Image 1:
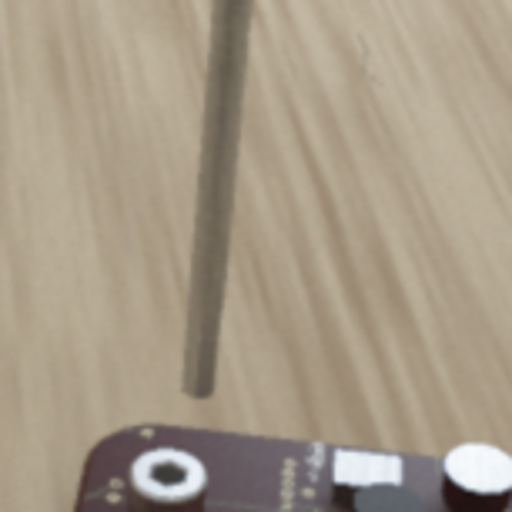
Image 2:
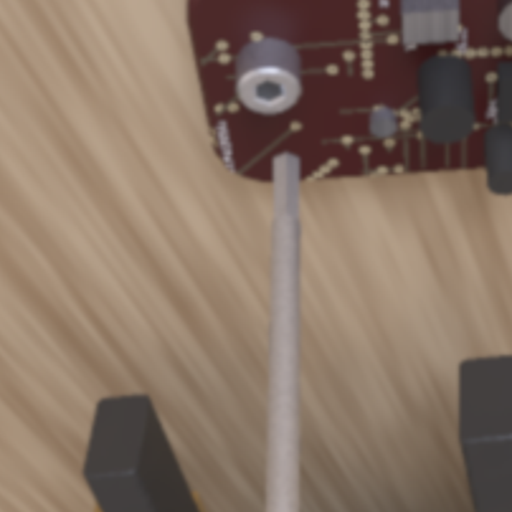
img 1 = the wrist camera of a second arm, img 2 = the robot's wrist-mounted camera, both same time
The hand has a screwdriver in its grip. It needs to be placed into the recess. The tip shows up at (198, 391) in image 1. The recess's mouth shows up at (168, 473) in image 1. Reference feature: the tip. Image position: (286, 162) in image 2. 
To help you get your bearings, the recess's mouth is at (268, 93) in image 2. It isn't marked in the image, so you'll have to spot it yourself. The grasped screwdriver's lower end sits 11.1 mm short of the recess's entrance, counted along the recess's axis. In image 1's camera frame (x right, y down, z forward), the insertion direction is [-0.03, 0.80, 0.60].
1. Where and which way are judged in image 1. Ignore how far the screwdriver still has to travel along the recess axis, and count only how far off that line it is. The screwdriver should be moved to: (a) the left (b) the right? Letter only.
a
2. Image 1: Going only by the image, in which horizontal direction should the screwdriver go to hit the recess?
Leftward
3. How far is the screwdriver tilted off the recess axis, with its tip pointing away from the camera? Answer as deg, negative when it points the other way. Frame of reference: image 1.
-4
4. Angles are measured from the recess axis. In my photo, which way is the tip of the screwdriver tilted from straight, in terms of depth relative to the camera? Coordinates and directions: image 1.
Toward the camera
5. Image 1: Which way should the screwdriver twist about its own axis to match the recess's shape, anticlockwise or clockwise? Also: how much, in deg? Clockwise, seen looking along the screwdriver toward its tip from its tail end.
Can't tell exactly from this view: somewhere between 7° clockwise and 23° anticlockwise. I'd look again from closer, or from another side.
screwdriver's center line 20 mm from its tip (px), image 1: (214, 212)
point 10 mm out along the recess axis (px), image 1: (174, 396)
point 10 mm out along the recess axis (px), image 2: (268, 156)
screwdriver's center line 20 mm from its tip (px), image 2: (285, 291)
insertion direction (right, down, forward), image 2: [0.00, -0.89, 0.46]
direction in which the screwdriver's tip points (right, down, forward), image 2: [0.01, -0.85, 0.52]
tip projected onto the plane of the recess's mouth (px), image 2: (286, 92)
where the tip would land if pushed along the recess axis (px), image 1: (190, 476)
